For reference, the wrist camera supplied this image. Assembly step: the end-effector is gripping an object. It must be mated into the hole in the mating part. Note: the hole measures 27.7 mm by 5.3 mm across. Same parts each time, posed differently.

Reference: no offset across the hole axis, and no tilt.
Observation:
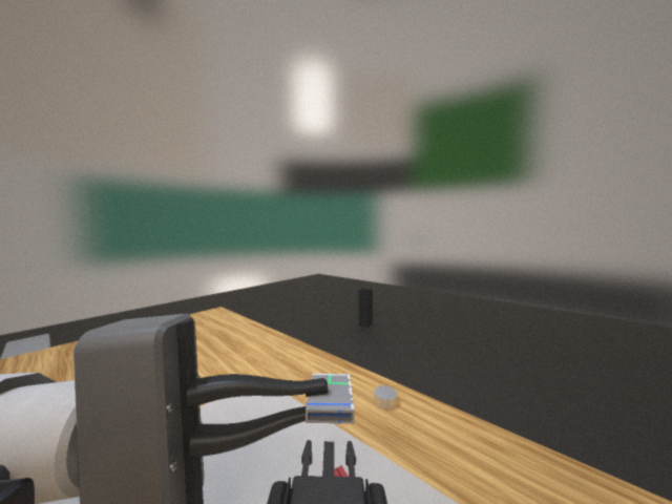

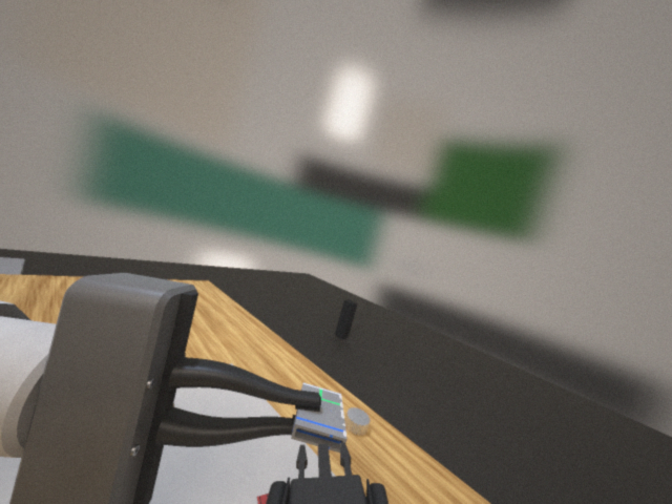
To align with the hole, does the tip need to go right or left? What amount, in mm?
left, 2.2 mm

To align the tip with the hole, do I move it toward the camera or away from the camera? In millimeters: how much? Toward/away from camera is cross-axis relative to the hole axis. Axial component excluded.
away, 1.7 mm

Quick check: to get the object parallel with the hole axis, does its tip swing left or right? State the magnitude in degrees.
right, 4°

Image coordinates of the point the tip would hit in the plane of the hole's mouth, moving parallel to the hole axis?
(323, 435)

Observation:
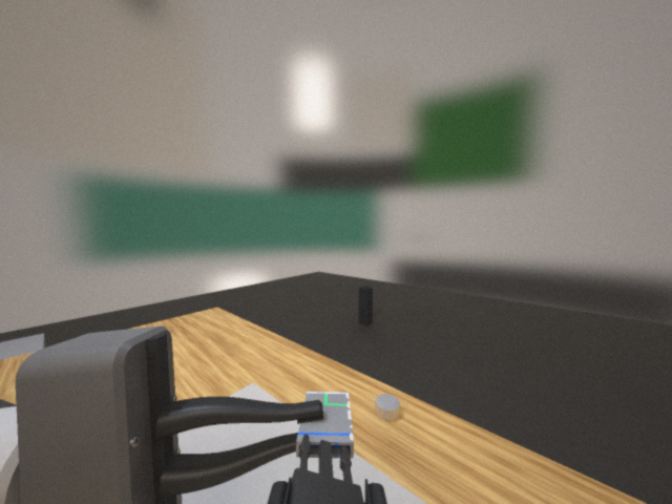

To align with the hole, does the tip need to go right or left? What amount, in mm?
right, 0.4 mm

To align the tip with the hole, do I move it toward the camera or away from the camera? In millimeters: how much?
away, 3.7 mm

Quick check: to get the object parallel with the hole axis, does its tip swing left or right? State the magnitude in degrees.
right, 4°

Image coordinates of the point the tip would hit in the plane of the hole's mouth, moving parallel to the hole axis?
(324, 442)

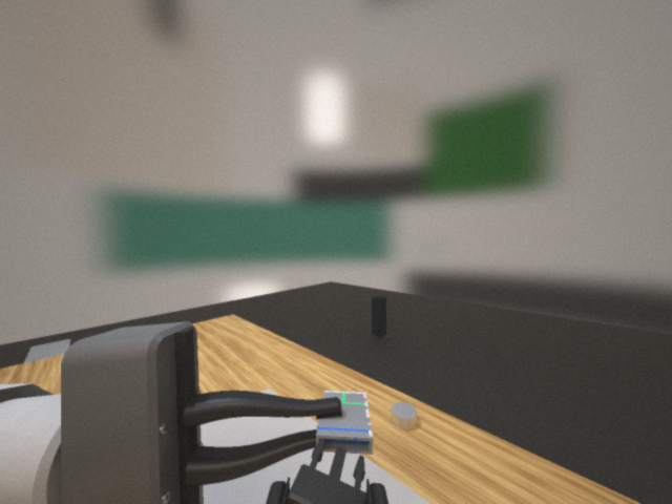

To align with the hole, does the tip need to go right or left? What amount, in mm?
right, 1.6 mm

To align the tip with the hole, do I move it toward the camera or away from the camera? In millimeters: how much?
toward, 1.4 mm

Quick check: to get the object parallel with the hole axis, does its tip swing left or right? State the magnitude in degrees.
left, 9°

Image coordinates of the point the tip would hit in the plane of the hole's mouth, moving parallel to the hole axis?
(341, 447)

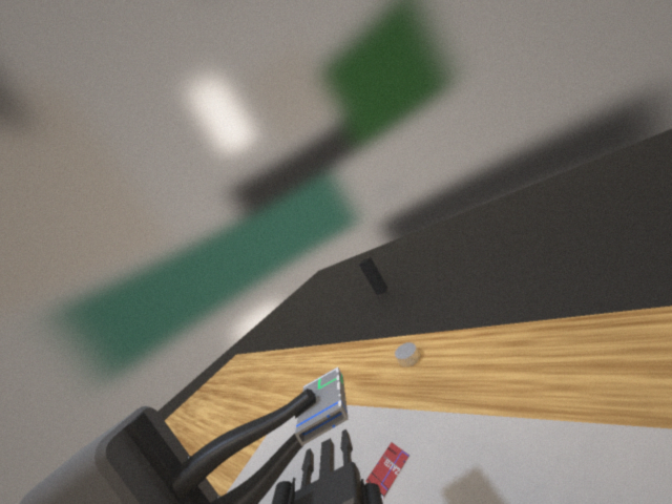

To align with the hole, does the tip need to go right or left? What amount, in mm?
left, 3.6 mm

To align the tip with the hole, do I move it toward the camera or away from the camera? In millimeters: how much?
toward, 0.8 mm

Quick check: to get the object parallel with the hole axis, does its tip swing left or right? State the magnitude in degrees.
left, 2°

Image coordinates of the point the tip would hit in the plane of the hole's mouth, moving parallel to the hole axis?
(328, 428)
